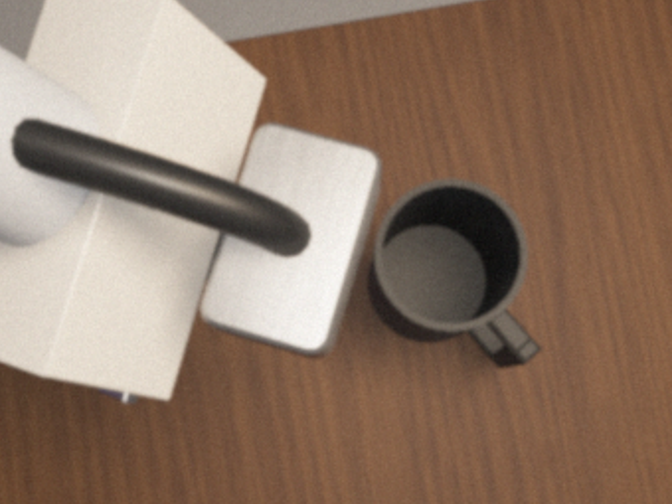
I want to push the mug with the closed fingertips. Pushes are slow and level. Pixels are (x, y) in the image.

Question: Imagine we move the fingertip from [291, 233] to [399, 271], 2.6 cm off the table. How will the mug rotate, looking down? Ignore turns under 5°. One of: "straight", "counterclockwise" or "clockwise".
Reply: straight
